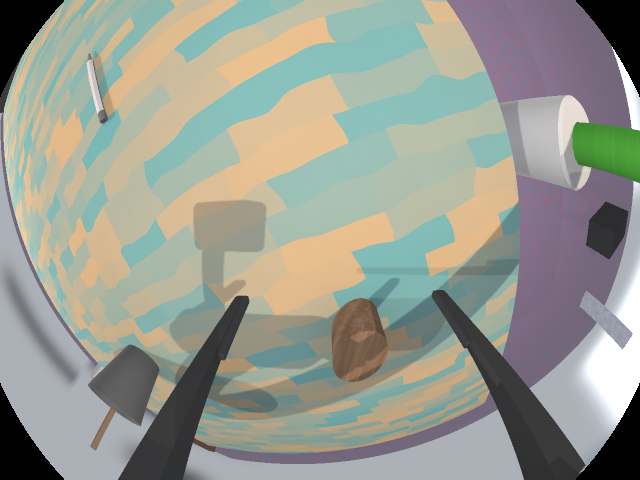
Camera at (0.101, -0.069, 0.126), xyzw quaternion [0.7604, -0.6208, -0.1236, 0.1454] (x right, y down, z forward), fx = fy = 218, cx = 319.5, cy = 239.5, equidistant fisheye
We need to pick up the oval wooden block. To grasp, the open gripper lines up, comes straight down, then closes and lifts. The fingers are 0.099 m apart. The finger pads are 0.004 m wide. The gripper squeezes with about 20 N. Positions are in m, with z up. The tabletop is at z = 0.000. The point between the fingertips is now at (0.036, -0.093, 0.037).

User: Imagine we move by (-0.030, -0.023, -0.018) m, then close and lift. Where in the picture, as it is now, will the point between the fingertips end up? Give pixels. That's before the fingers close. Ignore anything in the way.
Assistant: (363, 322)

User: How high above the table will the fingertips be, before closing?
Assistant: 0.019 m

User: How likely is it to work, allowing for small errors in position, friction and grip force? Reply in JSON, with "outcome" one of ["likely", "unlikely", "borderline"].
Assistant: {"outcome": "borderline"}

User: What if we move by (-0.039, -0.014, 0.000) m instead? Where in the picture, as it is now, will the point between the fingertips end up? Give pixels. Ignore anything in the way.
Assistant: (349, 349)

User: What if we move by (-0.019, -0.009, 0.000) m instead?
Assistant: (350, 327)

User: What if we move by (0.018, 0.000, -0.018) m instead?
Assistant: (349, 253)

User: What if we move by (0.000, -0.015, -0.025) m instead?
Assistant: (363, 277)
